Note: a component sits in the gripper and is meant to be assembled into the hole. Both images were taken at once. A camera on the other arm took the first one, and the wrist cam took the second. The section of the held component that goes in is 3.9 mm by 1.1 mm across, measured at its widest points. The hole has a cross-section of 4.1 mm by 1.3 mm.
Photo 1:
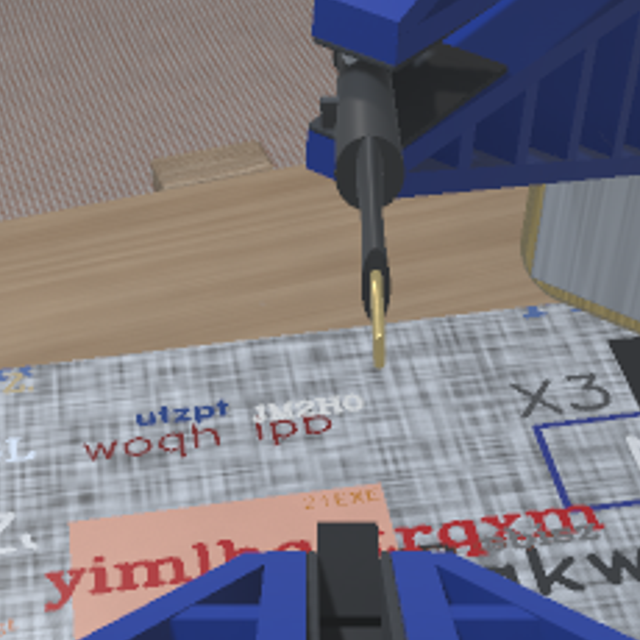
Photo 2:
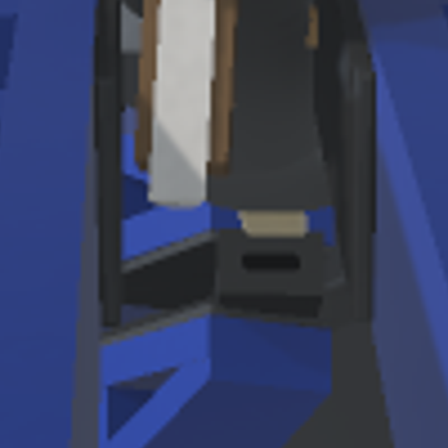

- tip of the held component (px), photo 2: [275, 227]
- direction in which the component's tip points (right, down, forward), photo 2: [0.10, 0.30, 0.95]
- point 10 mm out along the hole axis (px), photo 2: [276, 230]
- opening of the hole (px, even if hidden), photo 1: [346, 557]
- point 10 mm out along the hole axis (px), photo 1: [344, 473]
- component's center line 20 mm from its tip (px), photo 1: [371, 213]

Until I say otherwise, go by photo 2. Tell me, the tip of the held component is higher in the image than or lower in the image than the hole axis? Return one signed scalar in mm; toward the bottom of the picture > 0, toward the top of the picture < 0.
3

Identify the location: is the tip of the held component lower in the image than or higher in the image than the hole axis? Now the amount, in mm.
3 mm lower
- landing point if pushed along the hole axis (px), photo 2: [261, 308]
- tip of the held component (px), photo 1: [379, 353]

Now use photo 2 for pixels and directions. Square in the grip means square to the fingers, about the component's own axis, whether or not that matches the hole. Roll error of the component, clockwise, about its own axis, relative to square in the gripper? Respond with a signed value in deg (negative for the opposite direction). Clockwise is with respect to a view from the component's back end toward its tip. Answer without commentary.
5

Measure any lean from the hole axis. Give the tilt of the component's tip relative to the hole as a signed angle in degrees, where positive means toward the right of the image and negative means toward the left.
+5°

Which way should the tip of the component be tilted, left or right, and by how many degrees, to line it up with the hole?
Left, 5 degrees
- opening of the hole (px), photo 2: [271, 261]
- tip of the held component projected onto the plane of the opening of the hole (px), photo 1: [389, 551]
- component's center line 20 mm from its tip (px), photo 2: [255, 139]
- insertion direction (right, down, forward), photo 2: [0.01, 0.29, 0.96]

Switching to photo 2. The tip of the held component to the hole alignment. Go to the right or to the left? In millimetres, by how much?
1 mm right

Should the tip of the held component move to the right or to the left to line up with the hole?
right

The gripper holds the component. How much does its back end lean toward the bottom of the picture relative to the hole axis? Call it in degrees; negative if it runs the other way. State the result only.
-1

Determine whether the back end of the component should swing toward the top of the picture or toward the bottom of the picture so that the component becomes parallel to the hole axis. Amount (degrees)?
1° down
